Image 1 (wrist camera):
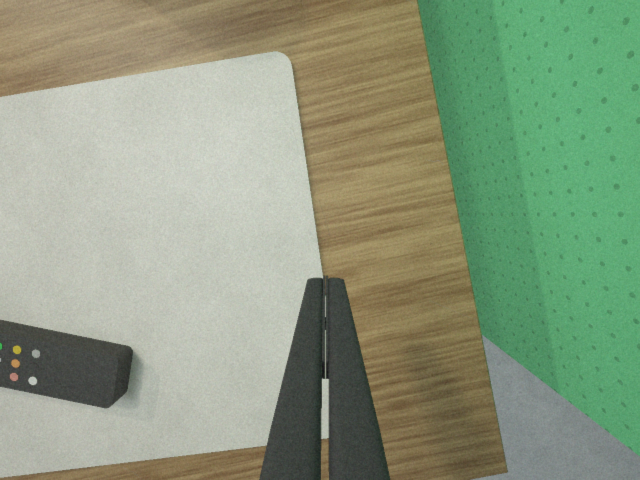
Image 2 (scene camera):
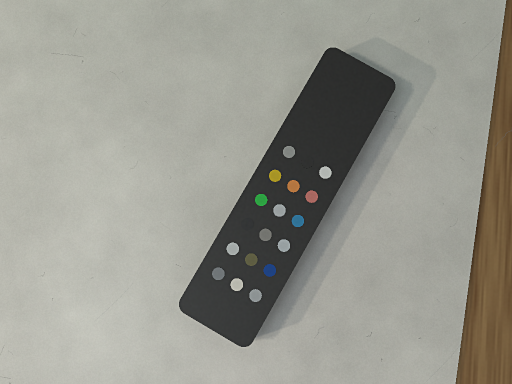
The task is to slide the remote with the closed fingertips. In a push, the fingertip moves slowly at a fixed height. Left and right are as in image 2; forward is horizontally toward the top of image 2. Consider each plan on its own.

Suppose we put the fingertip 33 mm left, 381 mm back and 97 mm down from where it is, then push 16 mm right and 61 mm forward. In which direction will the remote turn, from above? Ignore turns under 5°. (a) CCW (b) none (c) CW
b

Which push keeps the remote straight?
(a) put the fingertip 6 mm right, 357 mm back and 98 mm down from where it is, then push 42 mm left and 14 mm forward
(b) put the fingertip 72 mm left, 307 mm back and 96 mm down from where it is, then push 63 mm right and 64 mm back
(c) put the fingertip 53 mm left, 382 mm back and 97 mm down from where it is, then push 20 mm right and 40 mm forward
(c)
